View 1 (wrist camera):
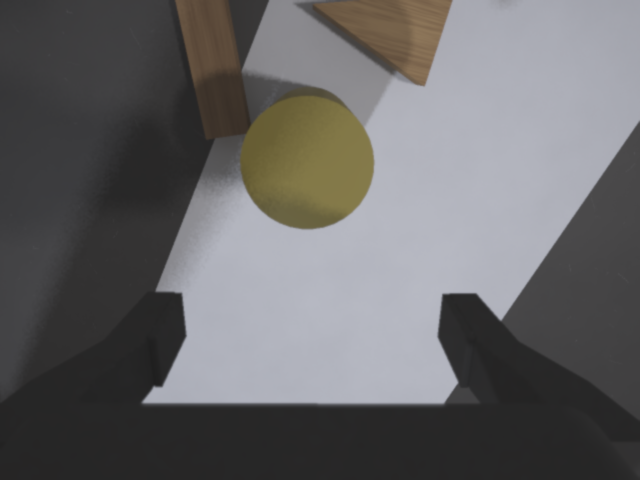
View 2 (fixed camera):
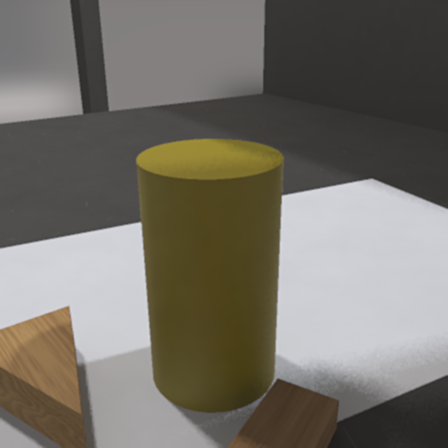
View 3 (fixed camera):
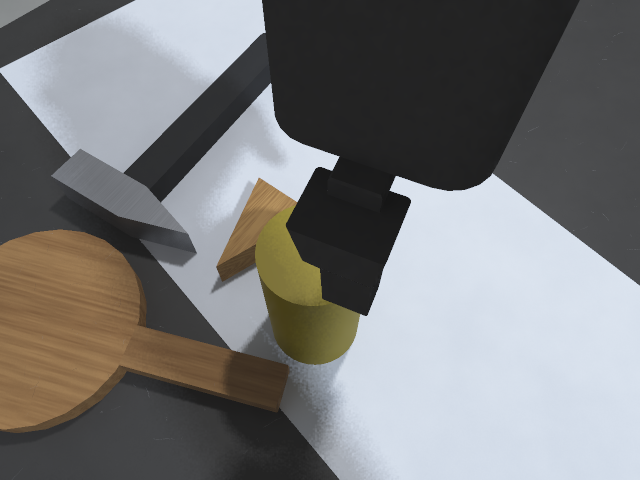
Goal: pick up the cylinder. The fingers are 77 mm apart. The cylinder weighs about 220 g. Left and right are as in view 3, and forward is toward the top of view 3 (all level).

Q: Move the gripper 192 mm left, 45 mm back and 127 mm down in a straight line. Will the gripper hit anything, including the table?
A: No
